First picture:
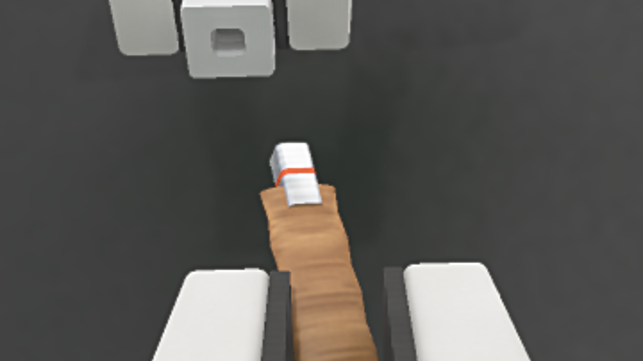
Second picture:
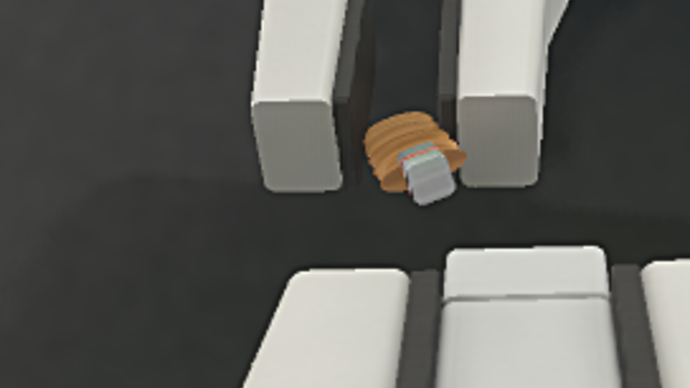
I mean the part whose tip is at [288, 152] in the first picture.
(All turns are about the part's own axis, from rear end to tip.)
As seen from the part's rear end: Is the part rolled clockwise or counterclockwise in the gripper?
Clockwise

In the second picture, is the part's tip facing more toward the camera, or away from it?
Toward
